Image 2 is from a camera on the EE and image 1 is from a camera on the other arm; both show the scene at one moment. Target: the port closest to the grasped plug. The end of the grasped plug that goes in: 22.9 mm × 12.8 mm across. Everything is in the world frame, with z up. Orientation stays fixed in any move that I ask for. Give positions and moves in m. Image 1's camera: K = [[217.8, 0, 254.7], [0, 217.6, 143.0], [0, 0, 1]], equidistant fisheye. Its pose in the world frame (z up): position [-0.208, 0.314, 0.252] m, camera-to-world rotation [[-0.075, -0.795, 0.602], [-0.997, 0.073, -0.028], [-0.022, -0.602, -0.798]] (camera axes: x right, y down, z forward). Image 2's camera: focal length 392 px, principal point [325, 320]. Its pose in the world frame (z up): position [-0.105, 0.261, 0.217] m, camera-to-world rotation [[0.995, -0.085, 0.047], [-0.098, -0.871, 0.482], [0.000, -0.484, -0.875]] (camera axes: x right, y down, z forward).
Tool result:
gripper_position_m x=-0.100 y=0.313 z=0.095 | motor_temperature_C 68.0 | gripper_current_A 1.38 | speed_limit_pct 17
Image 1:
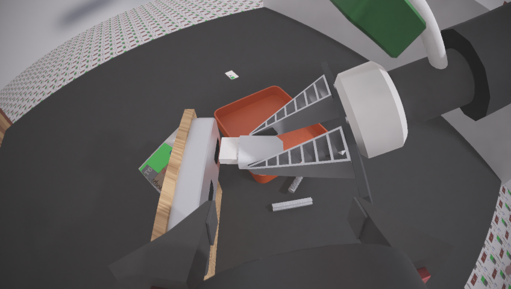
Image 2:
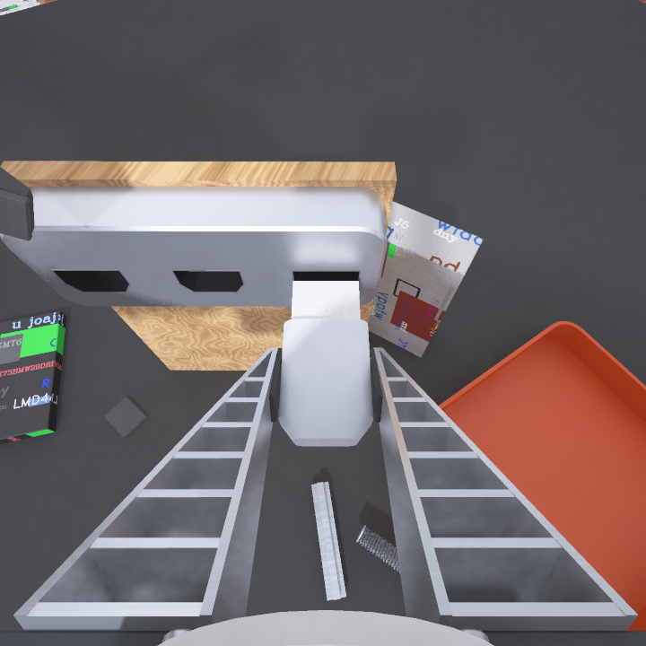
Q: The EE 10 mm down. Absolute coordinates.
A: x=-0.100 y=0.313 z=0.085
